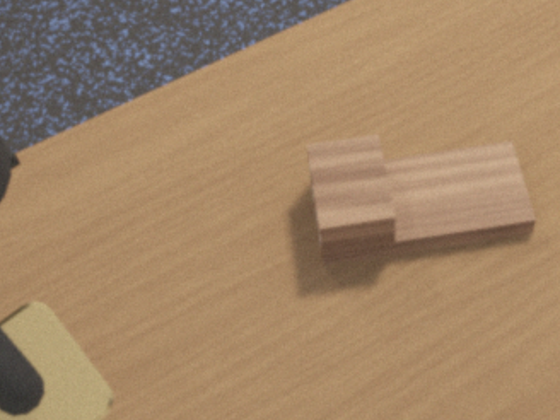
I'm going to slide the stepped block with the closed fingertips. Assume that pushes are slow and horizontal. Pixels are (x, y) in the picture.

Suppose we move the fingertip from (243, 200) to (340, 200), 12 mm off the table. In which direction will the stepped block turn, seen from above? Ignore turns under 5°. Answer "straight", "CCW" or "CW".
straight
